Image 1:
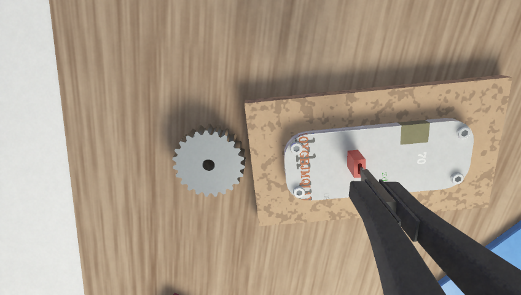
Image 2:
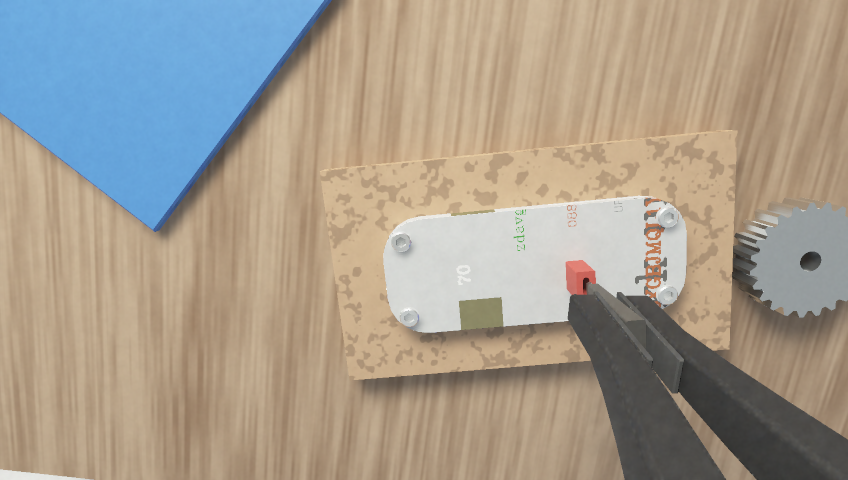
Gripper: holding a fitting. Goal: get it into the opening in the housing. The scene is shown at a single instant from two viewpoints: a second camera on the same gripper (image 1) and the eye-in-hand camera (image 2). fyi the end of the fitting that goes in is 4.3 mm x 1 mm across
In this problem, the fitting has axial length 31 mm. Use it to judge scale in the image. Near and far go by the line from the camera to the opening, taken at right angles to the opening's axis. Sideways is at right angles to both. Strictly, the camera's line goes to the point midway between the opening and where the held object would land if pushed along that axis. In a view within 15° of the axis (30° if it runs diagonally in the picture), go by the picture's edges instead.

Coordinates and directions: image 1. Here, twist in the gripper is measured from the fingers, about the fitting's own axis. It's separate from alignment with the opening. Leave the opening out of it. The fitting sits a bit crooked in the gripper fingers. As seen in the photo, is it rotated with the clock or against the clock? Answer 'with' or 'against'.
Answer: against
